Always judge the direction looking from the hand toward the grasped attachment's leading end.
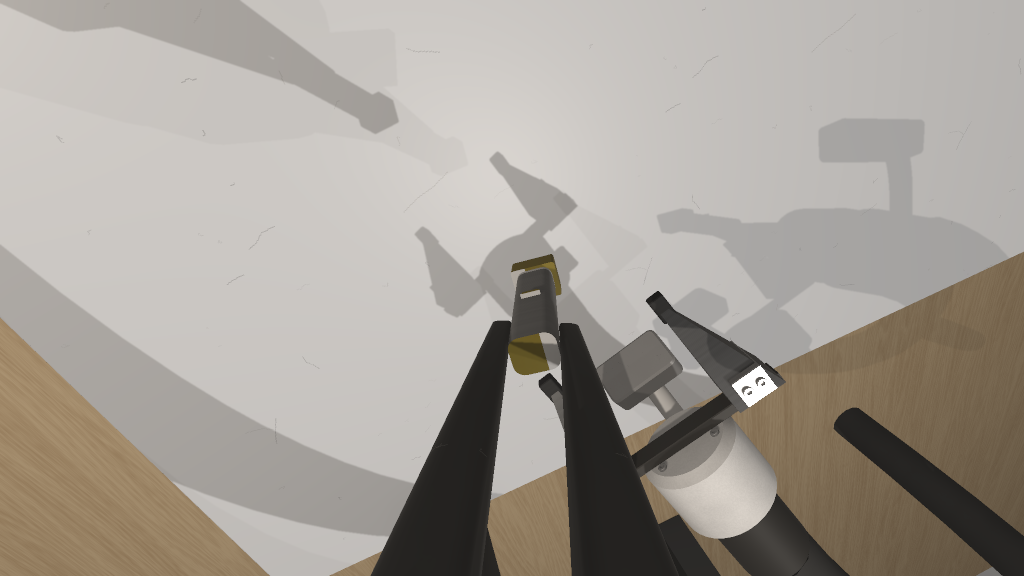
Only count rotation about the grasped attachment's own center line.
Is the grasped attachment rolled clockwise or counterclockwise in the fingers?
counterclockwise
